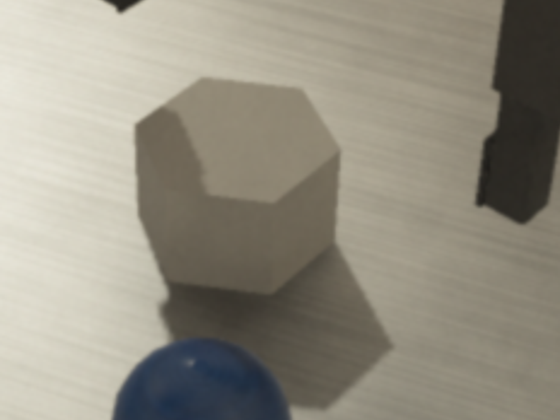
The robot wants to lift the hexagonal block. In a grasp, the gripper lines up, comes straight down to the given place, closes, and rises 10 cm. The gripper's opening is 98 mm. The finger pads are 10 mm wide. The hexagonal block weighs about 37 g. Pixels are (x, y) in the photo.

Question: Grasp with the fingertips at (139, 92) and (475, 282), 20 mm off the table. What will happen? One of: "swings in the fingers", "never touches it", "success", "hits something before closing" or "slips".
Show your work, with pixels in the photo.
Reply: Way in: clear.
The fingers overlap it by 8 mm from their tips.
Width at the pads: 41 mm
Once gripped, the pads press on it head-on.
Weight: about 37 g
Center of mass: (236, 183), 4 mm horizontally from the middle of where it's gripped
The pads can hold that.
Answer: success
